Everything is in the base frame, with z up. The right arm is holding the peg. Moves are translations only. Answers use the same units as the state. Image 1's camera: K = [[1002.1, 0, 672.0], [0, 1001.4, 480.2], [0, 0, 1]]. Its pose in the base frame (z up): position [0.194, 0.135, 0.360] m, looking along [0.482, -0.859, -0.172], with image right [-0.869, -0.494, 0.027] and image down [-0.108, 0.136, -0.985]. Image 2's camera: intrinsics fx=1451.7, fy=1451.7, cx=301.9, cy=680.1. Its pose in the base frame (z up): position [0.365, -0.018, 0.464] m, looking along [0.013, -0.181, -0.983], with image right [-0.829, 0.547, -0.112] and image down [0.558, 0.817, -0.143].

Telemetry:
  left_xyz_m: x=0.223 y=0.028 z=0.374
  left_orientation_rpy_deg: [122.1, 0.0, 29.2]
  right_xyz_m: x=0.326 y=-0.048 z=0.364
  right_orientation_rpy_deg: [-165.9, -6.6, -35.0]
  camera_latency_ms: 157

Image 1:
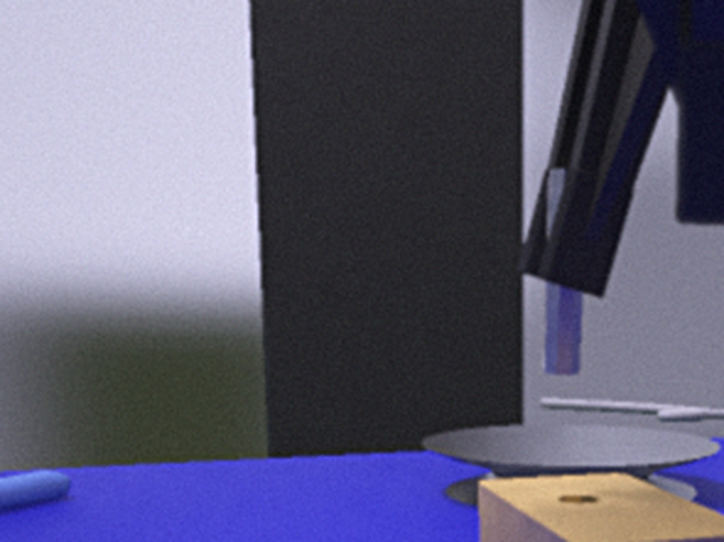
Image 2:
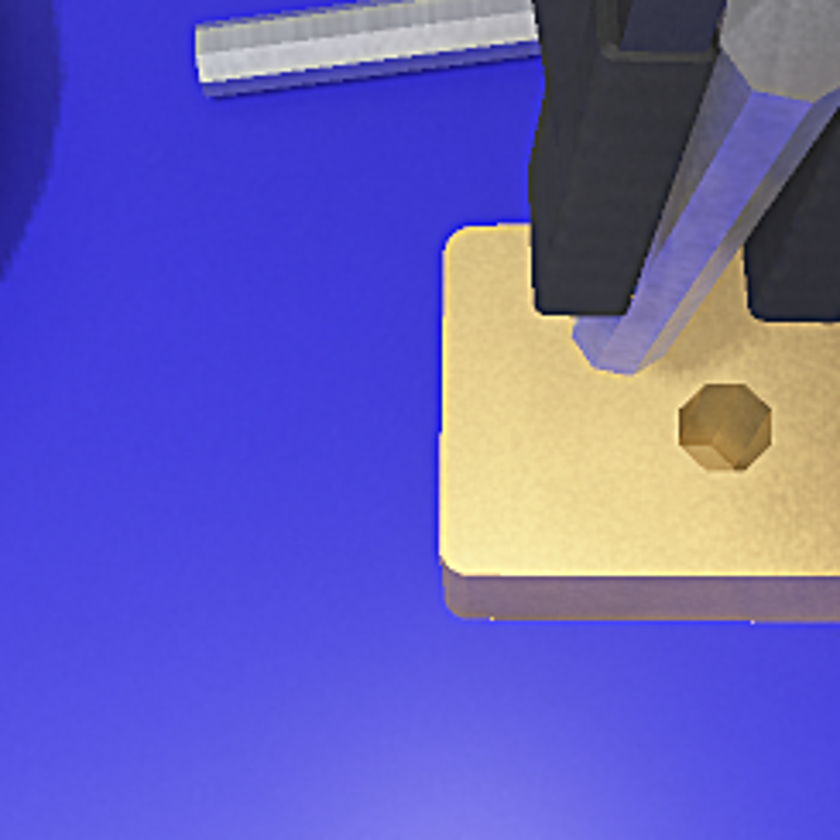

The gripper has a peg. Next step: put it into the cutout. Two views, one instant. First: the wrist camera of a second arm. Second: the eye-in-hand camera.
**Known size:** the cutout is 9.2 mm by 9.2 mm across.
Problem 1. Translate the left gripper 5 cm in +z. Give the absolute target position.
x=0.223 y=0.028 z=0.424
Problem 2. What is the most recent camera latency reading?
157 ms
